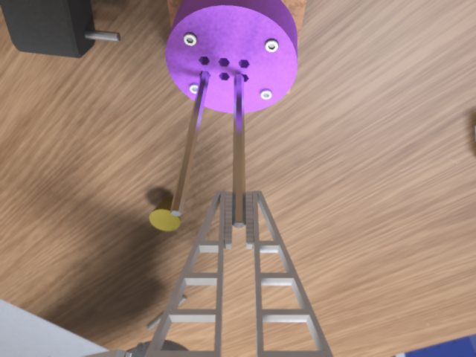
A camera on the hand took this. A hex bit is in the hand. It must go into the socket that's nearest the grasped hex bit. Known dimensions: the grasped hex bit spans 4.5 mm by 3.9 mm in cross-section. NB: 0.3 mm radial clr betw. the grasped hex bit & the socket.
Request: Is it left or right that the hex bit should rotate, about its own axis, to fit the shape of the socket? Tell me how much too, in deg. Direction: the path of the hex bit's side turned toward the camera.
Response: Can't tell exactly from this view: probably between 24° left and 7° right. I'd look again from closer, or from another side.
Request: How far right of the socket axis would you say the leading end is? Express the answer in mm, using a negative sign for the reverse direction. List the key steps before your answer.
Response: Leading end at (238, 77), socket at (243, 78)
Gap along the axis ≈ 2.1 mm
Pushed straight in, it lands at (239, 74)
Its miss has a component of 4.3 px left
Scale that way ≈ 2.14 px/mm
Offset = 4.3 / 2.14 = 2.0 mm
So: -2.0
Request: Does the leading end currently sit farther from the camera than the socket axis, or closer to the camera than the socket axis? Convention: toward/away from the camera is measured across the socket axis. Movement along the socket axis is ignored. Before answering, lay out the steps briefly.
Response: Leading end at (238, 77), socket at (243, 78)
Gap along the axis ≈ 2.1 mm
Pushed straight in, it lands at (239, 74)
Its miss has a component of 3.1 px closer to the camera
Scale that way ≈ 1.66 px/mm
Offset = 3.1 / 1.66 = 1.9 mm
So: Closer
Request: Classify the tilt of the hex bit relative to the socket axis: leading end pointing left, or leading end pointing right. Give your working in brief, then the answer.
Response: Leading end at (238, 77)
50 mm back along its center line: (238, 158)
If it were straight, that would be at (227, 165)
The difference has a component of 10.8 px right
At about 2.61 px/mm, that's 10.8 / 2.61 = 4.1 mm
Its back end leans asin(4.1 / 50) = 5° that way, so its leading end points left
So: Left
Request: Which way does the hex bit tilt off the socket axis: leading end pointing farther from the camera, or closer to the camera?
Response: Farther
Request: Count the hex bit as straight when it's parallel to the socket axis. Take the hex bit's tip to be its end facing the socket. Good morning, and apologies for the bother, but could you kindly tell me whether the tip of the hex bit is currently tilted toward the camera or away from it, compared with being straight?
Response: Away
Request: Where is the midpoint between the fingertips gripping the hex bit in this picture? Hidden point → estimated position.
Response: (238, 194)
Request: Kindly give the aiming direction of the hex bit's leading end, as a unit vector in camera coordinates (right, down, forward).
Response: [0.00, -0.78, 0.63]
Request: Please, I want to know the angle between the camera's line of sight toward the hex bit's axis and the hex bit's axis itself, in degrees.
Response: 36°
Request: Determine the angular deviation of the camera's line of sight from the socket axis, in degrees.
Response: 42°
